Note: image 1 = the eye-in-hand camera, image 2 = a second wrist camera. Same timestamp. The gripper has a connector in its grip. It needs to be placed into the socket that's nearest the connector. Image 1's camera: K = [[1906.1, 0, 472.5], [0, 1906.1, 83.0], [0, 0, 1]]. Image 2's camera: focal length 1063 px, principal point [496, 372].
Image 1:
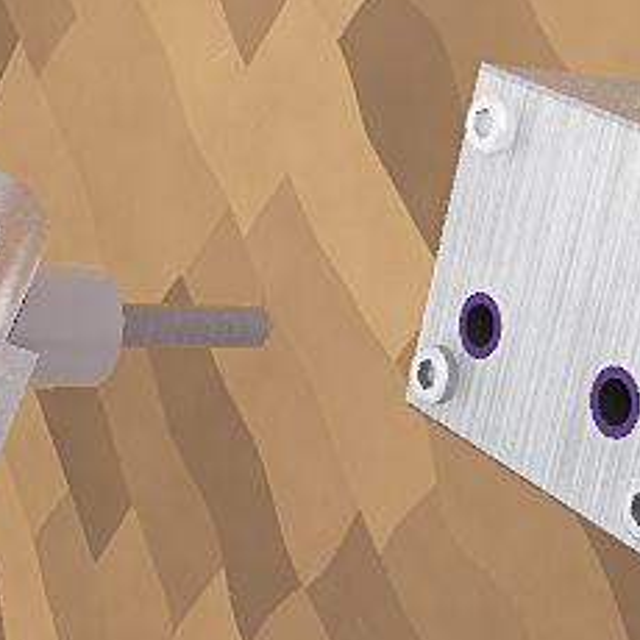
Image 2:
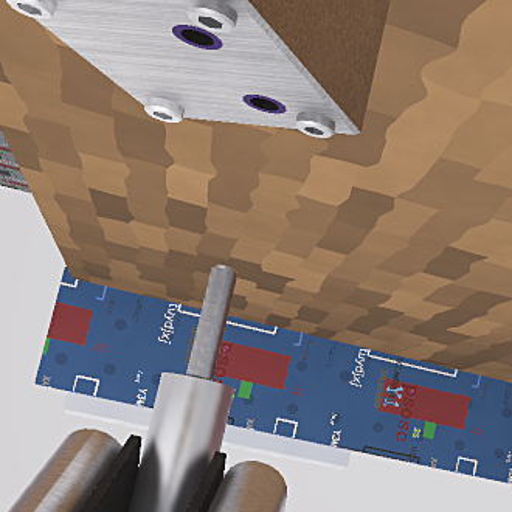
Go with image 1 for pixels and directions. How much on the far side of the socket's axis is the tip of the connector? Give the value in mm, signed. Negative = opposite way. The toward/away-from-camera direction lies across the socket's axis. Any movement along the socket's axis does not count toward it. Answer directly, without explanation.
-0.2

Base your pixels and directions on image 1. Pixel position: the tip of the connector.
[263, 326]

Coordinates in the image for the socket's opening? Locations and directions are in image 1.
[480, 325]

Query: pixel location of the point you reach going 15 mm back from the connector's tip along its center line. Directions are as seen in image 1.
[123, 325]

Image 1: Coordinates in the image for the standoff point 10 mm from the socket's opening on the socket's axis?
[404, 325]

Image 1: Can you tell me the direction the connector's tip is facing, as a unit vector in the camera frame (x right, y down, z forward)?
[0.77, 0.09, 0.63]

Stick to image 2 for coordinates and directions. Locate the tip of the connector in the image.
[225, 267]

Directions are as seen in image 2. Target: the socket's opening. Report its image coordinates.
[264, 104]

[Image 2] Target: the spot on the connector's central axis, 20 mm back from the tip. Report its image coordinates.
[195, 393]

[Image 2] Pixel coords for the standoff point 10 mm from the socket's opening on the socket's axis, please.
[250, 163]

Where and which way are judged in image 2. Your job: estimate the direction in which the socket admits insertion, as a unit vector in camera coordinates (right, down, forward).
[0.19, -0.97, 0.15]

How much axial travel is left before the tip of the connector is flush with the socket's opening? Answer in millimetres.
27.1 mm

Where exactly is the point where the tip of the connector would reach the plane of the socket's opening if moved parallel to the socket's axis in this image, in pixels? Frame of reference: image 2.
[264, 103]

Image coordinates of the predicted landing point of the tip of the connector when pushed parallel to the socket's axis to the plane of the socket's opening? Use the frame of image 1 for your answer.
[481, 327]
